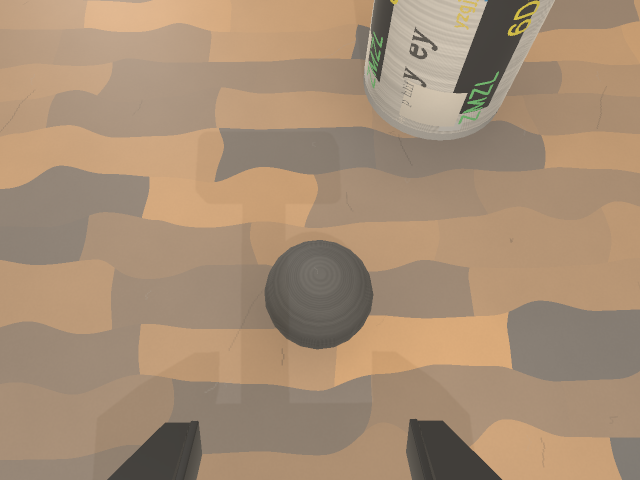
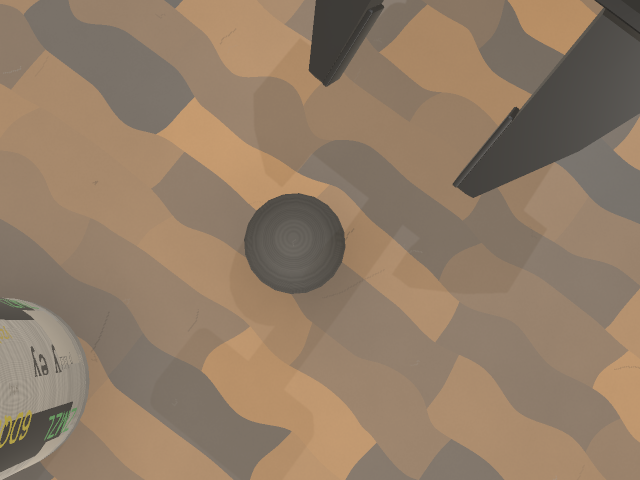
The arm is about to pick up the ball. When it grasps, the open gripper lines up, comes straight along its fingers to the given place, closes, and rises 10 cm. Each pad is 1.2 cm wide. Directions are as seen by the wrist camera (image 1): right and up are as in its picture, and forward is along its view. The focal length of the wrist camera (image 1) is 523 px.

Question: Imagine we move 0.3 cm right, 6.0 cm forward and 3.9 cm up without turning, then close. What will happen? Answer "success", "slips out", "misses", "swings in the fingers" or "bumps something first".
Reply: success

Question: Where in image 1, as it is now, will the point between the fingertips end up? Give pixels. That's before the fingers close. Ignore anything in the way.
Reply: (317, 269)

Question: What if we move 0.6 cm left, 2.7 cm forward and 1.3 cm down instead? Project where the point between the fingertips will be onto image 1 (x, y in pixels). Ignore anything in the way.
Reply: (288, 446)

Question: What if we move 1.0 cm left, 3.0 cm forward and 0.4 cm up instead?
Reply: (275, 385)

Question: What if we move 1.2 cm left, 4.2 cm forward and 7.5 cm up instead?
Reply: (271, 166)

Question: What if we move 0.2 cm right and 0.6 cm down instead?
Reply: (310, 458)
